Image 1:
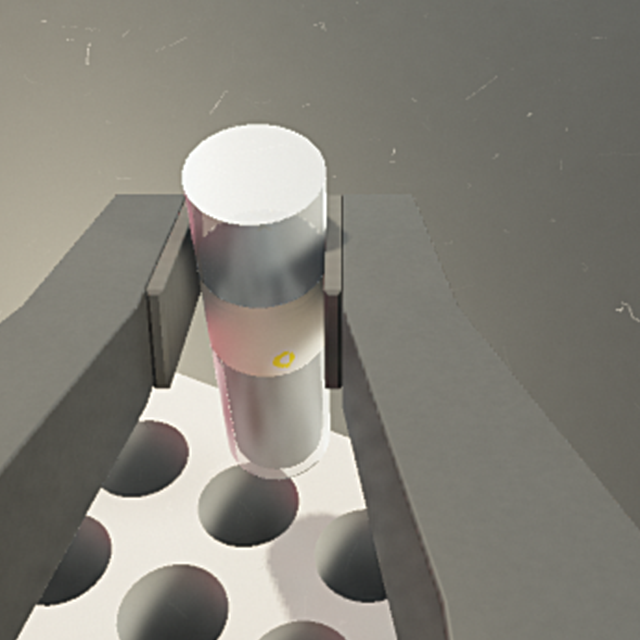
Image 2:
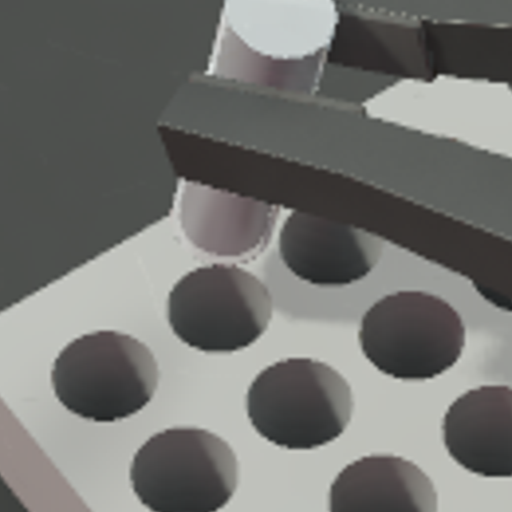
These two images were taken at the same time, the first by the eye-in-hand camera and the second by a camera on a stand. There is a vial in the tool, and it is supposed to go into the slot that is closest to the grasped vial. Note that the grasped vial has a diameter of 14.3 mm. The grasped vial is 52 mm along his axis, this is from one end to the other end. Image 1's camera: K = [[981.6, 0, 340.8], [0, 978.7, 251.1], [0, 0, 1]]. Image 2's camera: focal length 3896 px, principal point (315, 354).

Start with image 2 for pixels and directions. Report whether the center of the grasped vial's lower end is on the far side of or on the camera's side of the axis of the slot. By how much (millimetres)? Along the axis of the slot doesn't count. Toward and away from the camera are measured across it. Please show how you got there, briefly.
Image 2: tip at (221, 225), slot at (219, 308)
Image 1: tip at (279, 436), slot at (248, 503)
Let g be the gap along the axis, d the offset away from image 2's camera, and s the offset to the right in image 2
s ≈ 0.5 mm
In image 2 it looks 11.5 mm out along the axis: 0.55 g + 0.83 d = 11.5
In image 1 it looks 5.6 mm across the axis (right is positive): 0.96 d + 0.29 s = 5.6
Solving: g = 12.3 mm, d = 5.7 mm
Final answer: Far side, 5.7 mm
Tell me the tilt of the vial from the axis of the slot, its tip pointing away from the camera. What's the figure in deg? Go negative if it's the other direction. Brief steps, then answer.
Tip at (221, 225)
50 mm back along its center line: (278, 19)
If it were straight, that would be at (217, 2)
The difference has a component of 14.5 px towards the camera
At about 6.19 px/mm, that's 14.5 / 6.19 = 2.3 mm
Its top leans asin(2.3 / 50) = 3° that way, so its tip points away from the camera
Final answer: 3
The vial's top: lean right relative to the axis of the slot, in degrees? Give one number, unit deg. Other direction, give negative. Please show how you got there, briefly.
Tip at (221, 225)
50 mm back along its center line: (278, 19)
If it were straight, that would be at (217, 2)
The difference has a component of 61.1 px right
At about 7.81 px/mm, that's 61.1 / 7.81 = 7.8 mm
Its top leans asin(7.8 / 50) = 9° that way, so its tip points left
Final answer: 9
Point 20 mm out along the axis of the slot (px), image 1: (234, 413)
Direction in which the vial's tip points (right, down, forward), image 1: [0.00, 0.66, 0.76]
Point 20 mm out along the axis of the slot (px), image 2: (217, 227)
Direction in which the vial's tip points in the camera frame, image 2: [-0.17, 0.50, 0.85]
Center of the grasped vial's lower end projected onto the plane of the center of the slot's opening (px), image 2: (222, 274)
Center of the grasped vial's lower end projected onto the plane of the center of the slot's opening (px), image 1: (285, 489)
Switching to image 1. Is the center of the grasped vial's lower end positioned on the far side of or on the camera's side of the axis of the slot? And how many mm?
Far side, 1.4 mm
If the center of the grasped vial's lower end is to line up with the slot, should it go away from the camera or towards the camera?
Towards
